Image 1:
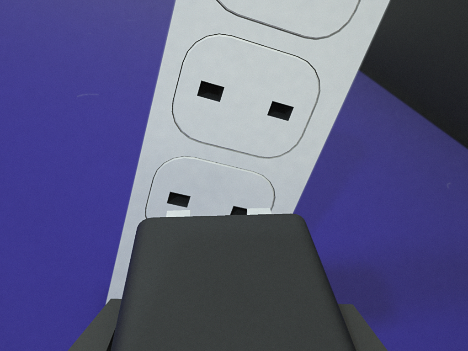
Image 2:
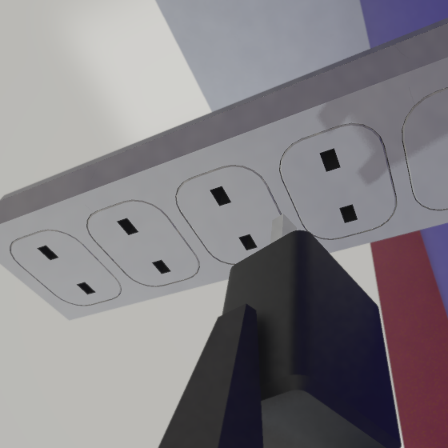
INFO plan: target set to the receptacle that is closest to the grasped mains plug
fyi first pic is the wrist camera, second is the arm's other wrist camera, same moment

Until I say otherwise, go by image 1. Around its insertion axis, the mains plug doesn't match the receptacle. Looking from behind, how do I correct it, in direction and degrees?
Clockwise by 16°
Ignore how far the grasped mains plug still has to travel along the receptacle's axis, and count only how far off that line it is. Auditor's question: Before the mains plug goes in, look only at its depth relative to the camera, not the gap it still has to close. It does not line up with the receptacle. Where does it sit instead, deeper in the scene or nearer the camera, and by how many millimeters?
Nearer the camera, 12.0 mm
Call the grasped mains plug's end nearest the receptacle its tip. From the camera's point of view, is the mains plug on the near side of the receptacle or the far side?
The near side.
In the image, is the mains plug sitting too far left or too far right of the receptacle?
Right
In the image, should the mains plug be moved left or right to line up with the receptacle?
Left
